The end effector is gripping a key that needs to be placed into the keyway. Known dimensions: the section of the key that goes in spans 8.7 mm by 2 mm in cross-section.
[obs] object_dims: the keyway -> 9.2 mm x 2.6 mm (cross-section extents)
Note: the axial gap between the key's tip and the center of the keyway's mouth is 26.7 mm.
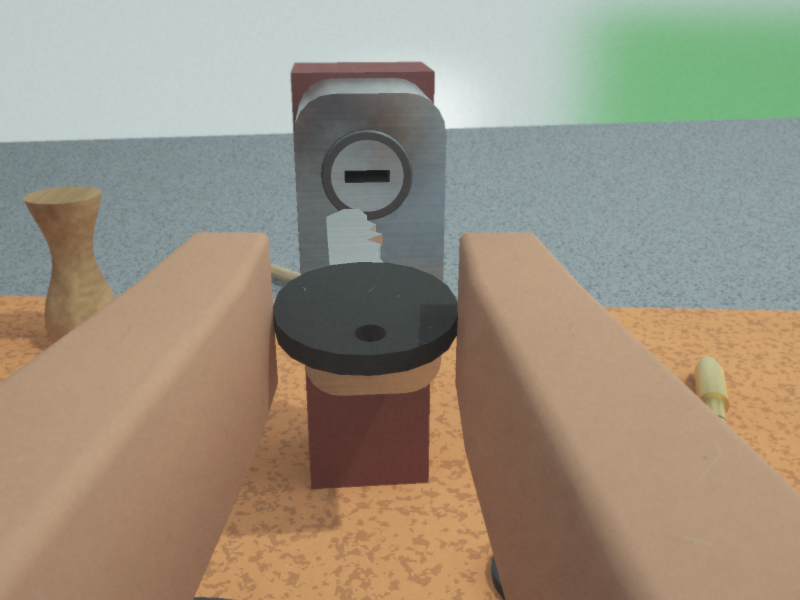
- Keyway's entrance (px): (367, 176)
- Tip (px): (351, 214)
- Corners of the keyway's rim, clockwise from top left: (344, 170), (390, 169), (390, 182), (344, 183)
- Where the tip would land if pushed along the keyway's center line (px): (347, 179)

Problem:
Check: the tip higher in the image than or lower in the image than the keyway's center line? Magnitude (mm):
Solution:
Lower, 0.4 mm

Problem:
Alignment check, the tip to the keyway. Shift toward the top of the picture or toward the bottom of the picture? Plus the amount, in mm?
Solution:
Up, 0.4 mm

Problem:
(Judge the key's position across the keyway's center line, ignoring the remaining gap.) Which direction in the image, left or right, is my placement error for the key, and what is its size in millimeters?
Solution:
Left, 4.1 mm

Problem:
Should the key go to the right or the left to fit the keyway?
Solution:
It should go to the right.

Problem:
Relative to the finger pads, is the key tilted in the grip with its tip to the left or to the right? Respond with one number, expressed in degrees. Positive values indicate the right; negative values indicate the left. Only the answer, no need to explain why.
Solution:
-6

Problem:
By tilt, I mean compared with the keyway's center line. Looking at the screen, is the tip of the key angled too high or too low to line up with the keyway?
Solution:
Too high

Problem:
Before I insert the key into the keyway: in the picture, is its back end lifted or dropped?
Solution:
Dropped
